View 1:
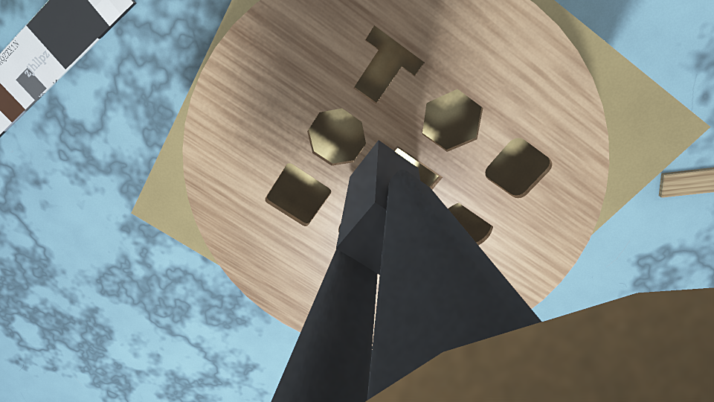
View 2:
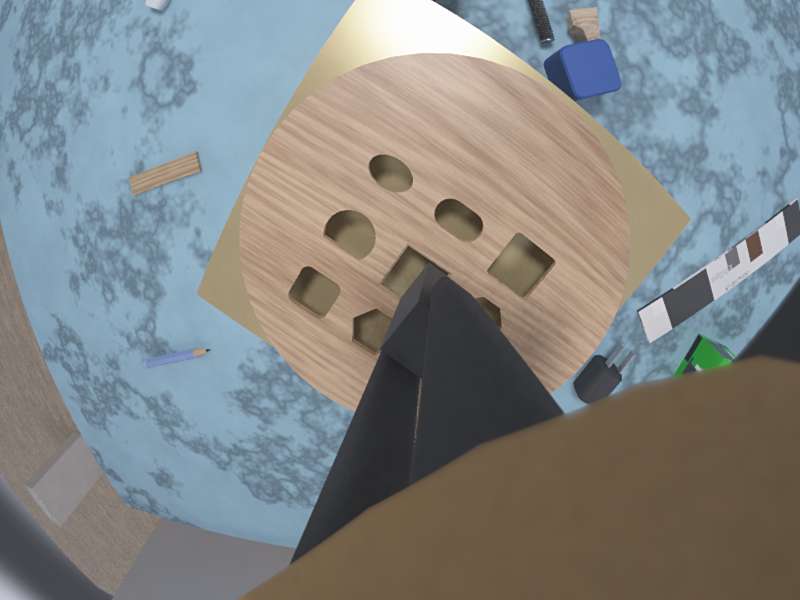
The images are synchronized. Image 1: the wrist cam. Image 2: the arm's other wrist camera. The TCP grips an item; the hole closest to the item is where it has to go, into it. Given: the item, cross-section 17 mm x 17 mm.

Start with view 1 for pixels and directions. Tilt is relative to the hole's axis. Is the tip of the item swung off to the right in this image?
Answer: No.

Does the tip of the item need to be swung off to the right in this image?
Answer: Yes.

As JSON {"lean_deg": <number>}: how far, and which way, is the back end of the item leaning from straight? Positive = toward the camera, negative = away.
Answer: {"lean_deg": -4}

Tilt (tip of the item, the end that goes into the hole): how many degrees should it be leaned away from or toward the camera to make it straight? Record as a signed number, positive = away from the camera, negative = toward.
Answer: 4°

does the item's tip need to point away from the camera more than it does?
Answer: yes

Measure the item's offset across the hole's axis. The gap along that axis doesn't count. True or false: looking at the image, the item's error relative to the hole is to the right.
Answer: False

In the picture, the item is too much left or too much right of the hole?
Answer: Too much left

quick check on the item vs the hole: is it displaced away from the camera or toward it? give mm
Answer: toward the camera, 4.4 mm

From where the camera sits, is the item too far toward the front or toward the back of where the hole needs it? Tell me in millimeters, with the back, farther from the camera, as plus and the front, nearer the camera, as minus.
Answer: -4.4 mm

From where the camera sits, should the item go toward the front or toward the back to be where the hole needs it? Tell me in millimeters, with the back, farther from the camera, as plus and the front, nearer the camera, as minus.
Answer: +4.4 mm
